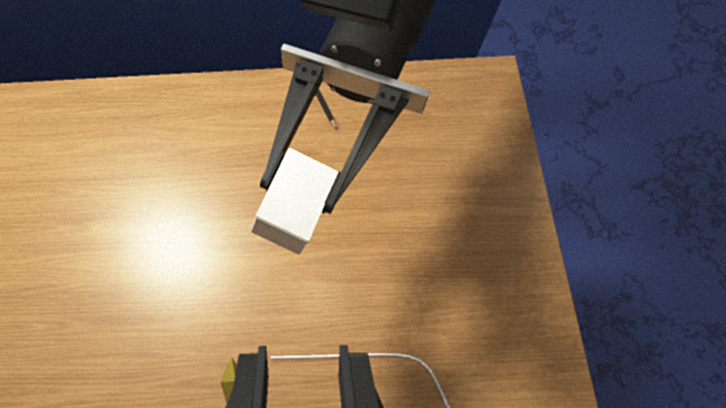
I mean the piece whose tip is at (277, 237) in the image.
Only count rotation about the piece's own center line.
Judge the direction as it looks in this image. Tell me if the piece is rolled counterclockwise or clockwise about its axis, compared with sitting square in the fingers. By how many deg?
14 degrees clockwise
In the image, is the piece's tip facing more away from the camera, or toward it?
toward
